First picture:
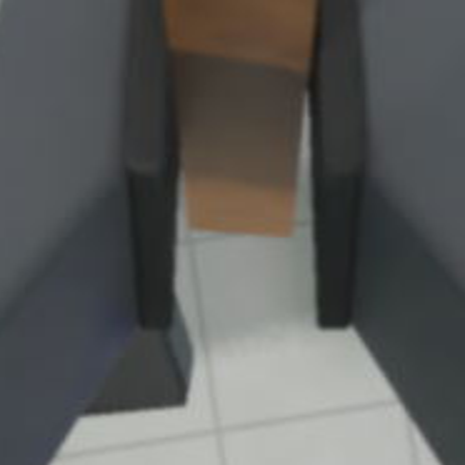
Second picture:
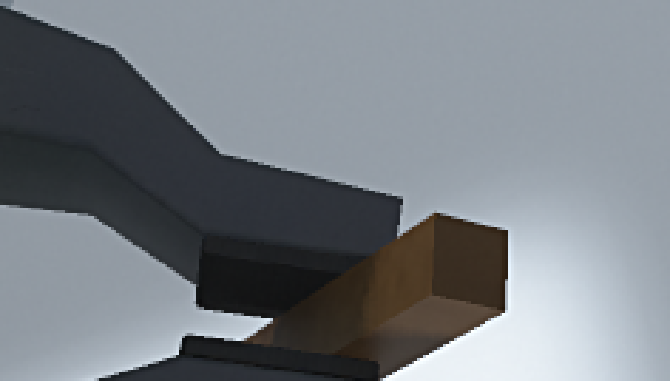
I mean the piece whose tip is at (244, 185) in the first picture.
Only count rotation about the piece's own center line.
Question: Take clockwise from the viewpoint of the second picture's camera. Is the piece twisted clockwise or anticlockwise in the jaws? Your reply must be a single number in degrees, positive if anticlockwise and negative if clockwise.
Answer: 5
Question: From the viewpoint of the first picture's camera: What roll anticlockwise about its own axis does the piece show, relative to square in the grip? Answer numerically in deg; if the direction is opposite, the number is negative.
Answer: -5
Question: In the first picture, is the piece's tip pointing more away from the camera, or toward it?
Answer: away
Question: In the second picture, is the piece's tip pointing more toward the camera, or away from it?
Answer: toward
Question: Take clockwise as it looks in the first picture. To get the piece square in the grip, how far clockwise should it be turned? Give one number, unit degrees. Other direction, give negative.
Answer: -5
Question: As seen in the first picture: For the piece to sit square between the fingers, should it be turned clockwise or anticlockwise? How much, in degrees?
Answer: 5 degrees anticlockwise
